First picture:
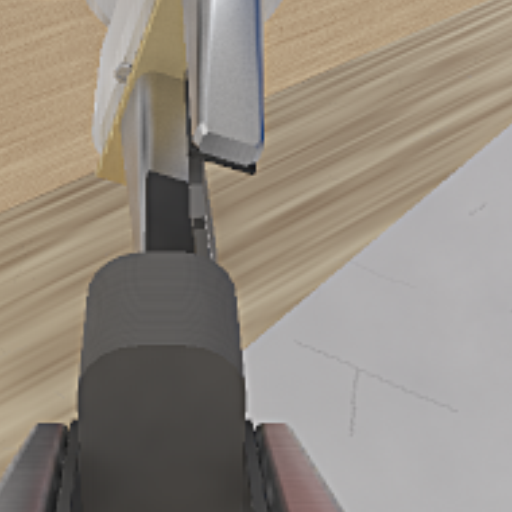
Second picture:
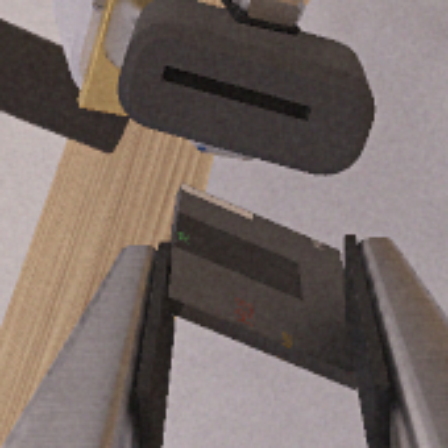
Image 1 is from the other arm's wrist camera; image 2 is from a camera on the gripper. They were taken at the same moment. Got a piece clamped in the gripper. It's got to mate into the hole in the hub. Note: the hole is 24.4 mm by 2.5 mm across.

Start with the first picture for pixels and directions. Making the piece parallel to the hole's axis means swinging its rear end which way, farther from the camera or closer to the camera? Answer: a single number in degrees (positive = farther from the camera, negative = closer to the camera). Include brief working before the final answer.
Leading end at x=207, y=284
30 mm back along its center line: x=201, y=189
If it were straight, that would be at x=201, y=189
The difference has a component of 0.0 px closer to the camera
At about 5.03 px/mm, that's 0.0 / 5.03 = 0.0 mm
Its rear end leans asin(0.0 / 30) = 0° that way
Final answer: 0
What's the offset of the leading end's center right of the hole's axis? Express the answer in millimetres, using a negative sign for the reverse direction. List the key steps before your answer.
Leading end at x=207, y=284, hole at x=151, y=367
Gap along the axis ≈ 27.8 mm
Pushed straight in, it lands at x=215, y=402
Its miss has a component of 62.6 px right
Scale that way ≈ 7.71 px/mm
Offset = 62.6 / 7.71 = 8.1 mm
Final answer: 8.1
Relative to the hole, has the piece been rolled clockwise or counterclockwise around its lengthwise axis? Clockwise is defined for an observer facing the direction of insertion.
clockwise
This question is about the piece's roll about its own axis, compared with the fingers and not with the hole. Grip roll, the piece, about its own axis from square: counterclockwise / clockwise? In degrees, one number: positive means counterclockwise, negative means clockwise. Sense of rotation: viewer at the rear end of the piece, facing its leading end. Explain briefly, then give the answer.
Across its leading end, its midline runs from x=200, y=285 to x=214, y=283
Square in the fingers, that would run from x=201, y=282 to x=214, y=286
So it's rolled about 27° clockwise
Final answer: -27
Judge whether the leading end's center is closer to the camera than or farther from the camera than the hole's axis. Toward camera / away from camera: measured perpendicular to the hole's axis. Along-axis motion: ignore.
farther
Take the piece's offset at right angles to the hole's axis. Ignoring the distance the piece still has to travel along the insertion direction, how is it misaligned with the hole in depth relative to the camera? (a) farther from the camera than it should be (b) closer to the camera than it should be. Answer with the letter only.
a
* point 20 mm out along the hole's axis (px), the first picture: x=152, y=281
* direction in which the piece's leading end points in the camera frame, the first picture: [0.00, 0.48, -0.88]
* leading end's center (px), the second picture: x=258, y=222
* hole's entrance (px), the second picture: x=236, y=93
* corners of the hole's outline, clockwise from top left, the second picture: x=165, y=65, x=312, y=107, x=307, y=121, x=161, y=79
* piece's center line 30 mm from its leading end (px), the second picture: x=262, y=334
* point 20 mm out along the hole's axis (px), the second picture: x=236, y=137
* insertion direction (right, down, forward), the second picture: [0.00, -0.25, 0.97]
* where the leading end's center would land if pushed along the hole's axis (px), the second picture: x=255, y=149
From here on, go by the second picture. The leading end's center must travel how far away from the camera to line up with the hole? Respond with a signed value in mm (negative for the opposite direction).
-9.6
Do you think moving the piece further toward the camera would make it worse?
No
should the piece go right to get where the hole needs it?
no
